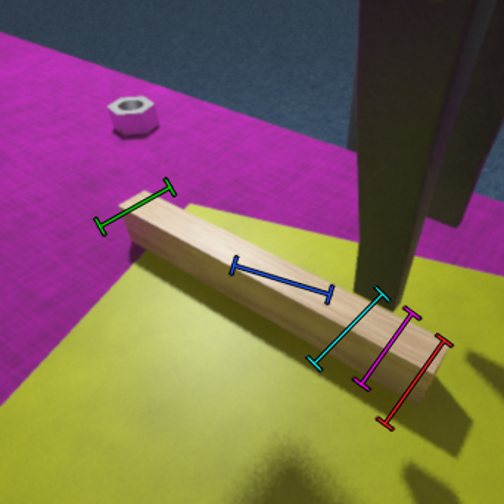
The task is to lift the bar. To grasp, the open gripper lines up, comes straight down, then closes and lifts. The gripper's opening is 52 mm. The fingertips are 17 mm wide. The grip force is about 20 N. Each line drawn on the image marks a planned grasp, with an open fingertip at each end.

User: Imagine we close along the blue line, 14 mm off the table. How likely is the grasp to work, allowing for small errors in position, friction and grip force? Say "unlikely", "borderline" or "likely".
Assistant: unlikely
